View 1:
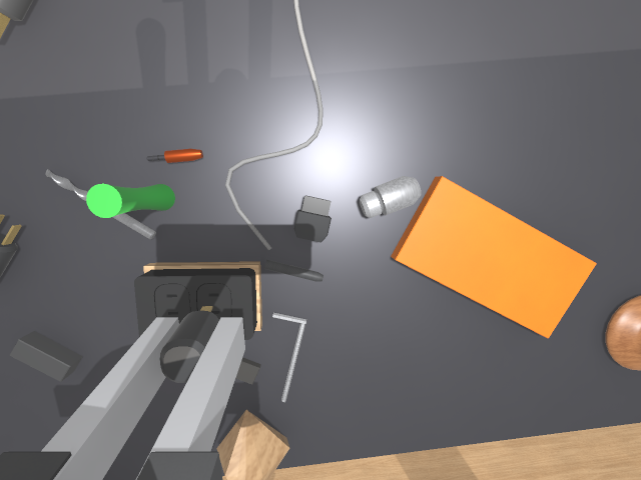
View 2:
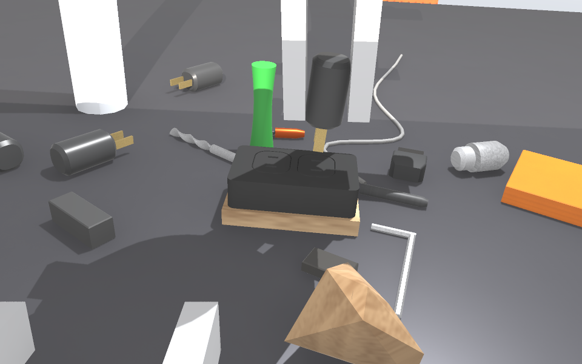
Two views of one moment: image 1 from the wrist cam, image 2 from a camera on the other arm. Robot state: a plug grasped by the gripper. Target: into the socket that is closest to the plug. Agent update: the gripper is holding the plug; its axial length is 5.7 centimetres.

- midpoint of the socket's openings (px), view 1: (214, 303)
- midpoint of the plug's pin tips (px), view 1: (208, 316)
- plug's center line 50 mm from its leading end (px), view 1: (186, 356)
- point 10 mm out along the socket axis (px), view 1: (210, 309)
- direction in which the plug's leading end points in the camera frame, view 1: [-0.12, -0.18, 0.98]
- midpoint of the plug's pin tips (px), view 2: (318, 146)
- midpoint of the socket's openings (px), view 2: (316, 165)
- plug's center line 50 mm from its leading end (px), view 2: (331, 68)
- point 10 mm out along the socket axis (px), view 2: (317, 151)
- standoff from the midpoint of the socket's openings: 15 mm
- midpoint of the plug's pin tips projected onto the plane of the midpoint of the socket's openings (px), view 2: (316, 167)
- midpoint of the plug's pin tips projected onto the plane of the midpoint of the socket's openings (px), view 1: (214, 307)
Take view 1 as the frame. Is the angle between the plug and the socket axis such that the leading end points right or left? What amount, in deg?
left, 4°
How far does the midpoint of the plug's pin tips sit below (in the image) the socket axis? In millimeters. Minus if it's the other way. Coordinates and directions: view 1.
3
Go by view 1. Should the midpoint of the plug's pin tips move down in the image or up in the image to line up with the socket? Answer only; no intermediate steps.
up
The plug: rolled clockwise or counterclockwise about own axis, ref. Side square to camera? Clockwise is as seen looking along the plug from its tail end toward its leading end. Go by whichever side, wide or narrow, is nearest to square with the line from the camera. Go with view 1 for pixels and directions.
counterclockwise
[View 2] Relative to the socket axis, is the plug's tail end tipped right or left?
right
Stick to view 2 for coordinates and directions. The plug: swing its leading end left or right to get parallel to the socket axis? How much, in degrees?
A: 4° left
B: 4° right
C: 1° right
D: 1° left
B
